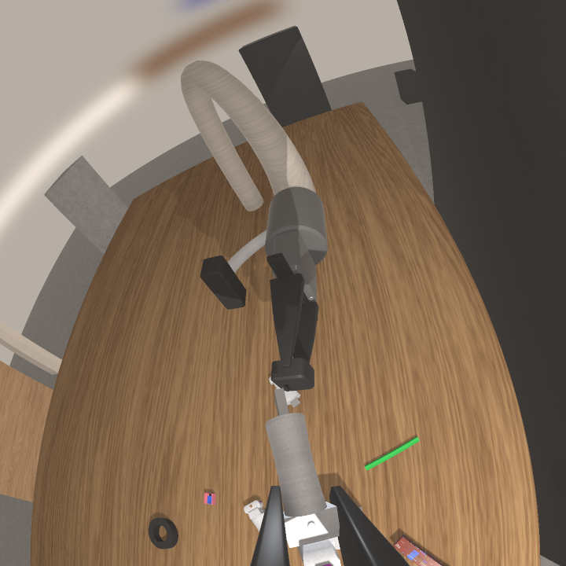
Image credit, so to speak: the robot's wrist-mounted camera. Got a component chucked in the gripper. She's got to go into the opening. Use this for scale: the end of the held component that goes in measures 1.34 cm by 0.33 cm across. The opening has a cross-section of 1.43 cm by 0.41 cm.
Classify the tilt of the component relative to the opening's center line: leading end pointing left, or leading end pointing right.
Left

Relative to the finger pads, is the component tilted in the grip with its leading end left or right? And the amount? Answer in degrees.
14 deg left

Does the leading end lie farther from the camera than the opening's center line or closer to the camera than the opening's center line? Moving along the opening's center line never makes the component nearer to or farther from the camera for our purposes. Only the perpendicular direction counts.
Closer

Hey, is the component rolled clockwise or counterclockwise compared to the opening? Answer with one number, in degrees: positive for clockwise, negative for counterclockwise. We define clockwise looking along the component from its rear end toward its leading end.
23

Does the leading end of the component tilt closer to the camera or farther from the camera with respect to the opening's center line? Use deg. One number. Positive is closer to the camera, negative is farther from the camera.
2

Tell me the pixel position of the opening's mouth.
(288,387)

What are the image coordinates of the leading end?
(278,393)

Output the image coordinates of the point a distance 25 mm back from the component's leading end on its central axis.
(293,458)

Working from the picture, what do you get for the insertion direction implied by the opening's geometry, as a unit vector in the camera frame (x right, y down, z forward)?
[0.04, -0.79, 0.61]

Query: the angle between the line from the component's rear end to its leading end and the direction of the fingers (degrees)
53

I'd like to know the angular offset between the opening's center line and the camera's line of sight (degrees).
71

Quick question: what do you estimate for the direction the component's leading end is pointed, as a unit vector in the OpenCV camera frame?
[-0.21, -0.80, 0.57]

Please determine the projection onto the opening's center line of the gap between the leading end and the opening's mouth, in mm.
46.9

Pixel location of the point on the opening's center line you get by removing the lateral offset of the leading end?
(286,443)

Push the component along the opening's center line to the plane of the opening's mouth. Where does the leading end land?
(283,292)
